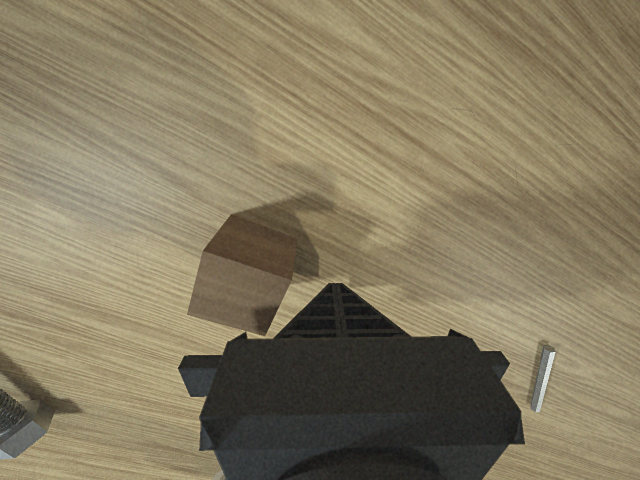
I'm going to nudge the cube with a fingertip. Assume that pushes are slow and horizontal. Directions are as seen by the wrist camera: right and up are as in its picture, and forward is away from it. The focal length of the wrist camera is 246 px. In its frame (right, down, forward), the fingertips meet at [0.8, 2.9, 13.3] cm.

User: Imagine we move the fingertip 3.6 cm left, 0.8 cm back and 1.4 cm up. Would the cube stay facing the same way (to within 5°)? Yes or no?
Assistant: Yes
